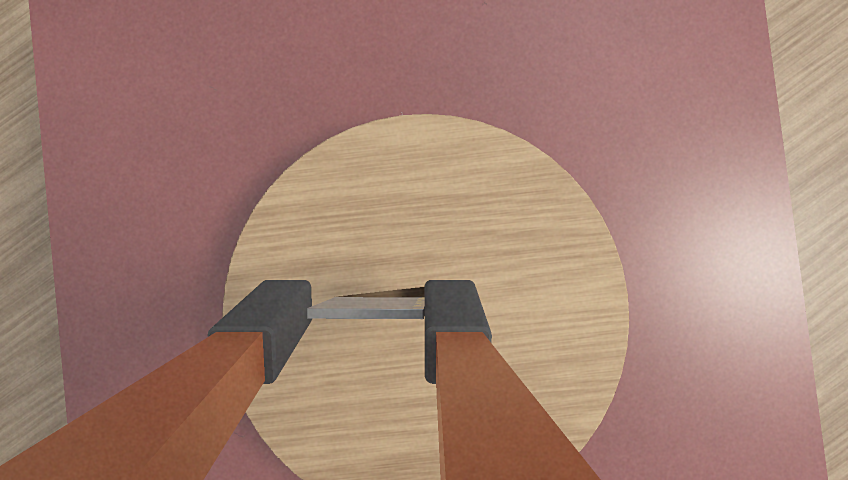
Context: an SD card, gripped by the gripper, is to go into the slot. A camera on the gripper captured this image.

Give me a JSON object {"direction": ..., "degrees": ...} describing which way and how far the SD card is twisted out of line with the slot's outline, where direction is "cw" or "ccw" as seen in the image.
{"direction": "cw", "degrees": 7}

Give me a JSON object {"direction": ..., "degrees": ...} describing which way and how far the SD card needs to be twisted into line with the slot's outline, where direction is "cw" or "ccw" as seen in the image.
{"direction": "ccw", "degrees": 7}

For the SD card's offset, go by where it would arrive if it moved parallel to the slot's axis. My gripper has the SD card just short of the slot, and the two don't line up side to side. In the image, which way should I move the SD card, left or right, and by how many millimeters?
Left, 1.0 mm

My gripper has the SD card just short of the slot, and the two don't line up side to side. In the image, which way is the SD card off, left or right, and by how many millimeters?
Right, 1.0 mm

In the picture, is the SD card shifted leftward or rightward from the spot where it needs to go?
It's shifted rightward.
